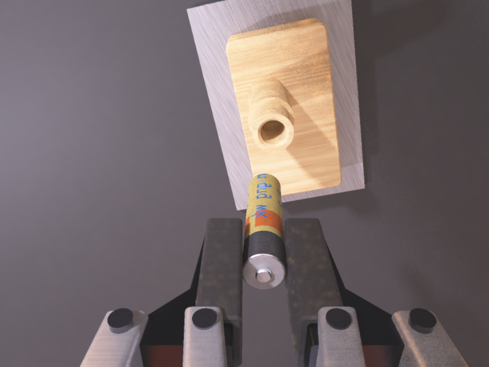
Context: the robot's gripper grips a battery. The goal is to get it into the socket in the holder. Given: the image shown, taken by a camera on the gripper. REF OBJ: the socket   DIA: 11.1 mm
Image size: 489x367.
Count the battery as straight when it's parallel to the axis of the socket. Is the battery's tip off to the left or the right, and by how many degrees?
The right, 3°

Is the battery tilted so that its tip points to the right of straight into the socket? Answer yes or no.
yes

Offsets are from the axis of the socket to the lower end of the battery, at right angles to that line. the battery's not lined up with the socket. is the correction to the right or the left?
to the right

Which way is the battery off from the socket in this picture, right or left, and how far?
Left, 5.7 mm

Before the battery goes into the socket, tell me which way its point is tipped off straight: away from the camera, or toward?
Away

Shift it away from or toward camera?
Toward

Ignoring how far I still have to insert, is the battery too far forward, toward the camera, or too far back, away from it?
It's too far back.
